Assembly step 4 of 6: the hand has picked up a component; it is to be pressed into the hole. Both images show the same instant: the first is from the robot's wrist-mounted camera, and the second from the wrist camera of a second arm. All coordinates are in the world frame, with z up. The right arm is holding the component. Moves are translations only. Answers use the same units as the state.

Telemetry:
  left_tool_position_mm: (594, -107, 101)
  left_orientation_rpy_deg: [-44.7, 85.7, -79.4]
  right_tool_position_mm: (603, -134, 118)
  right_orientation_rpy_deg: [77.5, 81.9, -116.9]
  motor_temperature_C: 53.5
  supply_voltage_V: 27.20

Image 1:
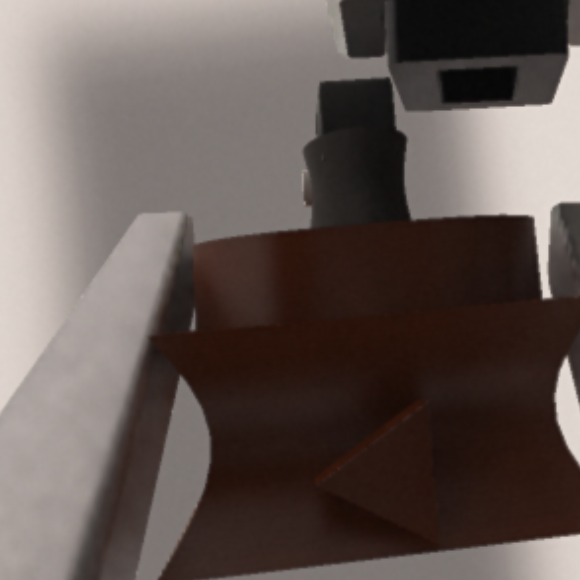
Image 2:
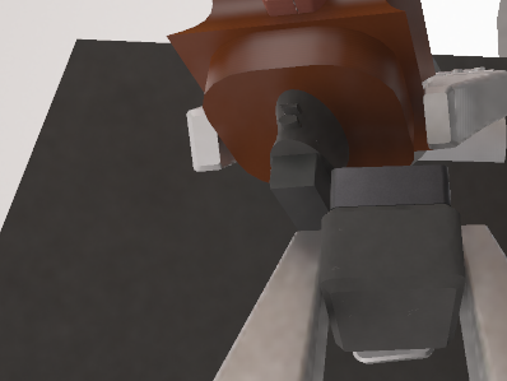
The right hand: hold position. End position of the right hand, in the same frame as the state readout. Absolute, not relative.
(603, -134, 118)
